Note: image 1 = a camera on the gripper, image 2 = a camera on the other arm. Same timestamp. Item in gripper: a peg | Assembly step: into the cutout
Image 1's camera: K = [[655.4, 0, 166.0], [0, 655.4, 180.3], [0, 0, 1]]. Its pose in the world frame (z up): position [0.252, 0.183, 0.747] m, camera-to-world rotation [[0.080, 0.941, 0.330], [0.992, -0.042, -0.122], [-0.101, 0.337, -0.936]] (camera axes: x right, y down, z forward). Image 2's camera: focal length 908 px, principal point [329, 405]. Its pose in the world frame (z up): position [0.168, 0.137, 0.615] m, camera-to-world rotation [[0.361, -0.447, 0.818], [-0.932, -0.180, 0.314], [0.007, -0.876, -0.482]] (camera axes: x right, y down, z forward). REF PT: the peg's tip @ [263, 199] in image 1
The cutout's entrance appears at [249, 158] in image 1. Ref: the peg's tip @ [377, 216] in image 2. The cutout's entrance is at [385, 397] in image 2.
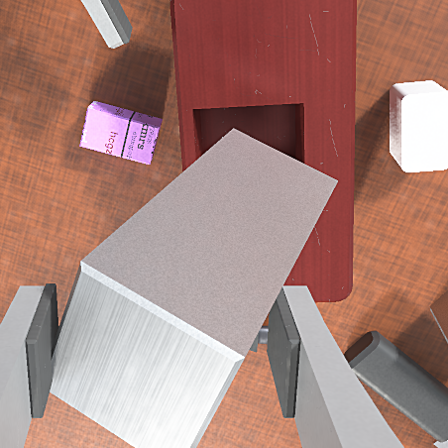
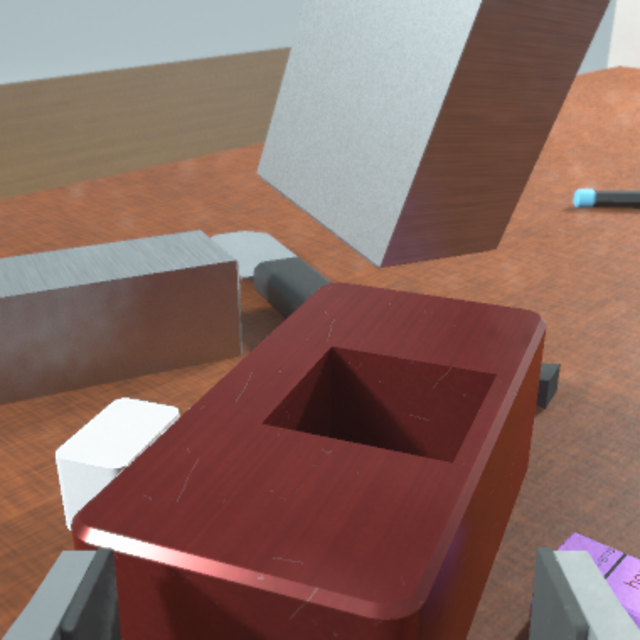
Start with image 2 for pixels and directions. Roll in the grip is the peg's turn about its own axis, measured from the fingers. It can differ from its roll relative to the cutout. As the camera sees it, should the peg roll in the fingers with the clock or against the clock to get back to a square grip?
against the clock
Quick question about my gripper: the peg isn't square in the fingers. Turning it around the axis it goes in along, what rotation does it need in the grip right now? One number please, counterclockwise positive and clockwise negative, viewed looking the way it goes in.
20°
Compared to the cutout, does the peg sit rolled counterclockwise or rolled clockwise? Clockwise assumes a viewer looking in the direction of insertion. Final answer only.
Clockwise
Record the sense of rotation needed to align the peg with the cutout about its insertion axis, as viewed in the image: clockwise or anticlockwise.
anticlockwise
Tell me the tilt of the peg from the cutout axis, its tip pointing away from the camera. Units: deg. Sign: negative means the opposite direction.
+5
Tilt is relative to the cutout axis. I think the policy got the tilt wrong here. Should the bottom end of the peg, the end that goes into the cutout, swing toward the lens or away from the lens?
toward
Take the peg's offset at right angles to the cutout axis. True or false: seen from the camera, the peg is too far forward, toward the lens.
False
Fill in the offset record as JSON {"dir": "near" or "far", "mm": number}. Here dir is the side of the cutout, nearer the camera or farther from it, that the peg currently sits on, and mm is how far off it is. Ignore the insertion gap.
{"dir": "far", "mm": 2.0}
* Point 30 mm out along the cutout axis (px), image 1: [251, 189]
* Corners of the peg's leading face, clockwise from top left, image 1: [236, 131], [333, 180], [289, 264], [200, 216]
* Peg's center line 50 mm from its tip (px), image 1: [202, 279]
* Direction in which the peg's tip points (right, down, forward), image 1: [0.40, -0.34, 0.85]
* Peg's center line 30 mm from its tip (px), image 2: [437, 53]
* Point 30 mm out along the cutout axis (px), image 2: [391, 254]
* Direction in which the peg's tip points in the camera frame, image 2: [-0.30, 0.78, 0.55]
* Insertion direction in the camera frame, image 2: [-0.01, 0.88, 0.48]
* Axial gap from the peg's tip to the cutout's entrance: 36.5 mm
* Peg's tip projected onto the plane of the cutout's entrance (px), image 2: [371, 392]
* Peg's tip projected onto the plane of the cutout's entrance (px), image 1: [259, 161]
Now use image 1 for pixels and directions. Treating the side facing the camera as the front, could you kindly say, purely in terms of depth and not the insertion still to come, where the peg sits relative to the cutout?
Behind it
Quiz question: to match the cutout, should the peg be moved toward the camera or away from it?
Toward it
